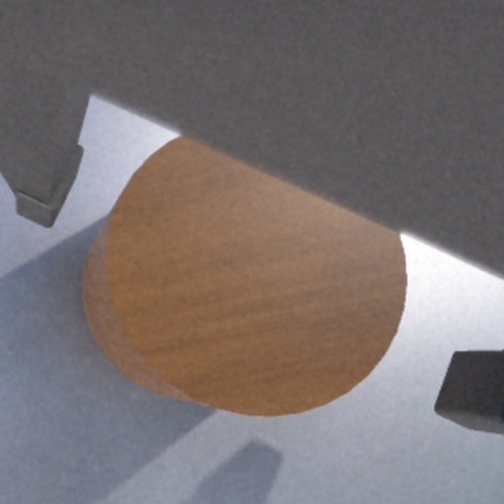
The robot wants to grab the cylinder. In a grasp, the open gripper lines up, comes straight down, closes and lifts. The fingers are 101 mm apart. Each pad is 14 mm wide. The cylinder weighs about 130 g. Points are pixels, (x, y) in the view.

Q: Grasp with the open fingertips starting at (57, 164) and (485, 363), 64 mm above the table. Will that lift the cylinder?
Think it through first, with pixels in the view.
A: Way in: clear.
Between the pads: nothing. They close 6 mm short of it.
Answer: No.
